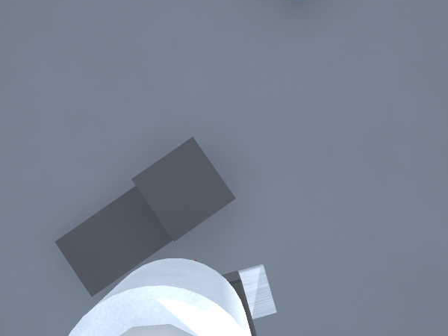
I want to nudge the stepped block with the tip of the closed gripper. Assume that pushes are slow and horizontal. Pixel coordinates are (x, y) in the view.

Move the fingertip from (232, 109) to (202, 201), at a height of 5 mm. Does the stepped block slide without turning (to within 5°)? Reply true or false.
false

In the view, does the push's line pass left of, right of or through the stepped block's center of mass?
Right of it

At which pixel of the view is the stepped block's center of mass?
(169, 201)

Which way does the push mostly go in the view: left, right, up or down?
down
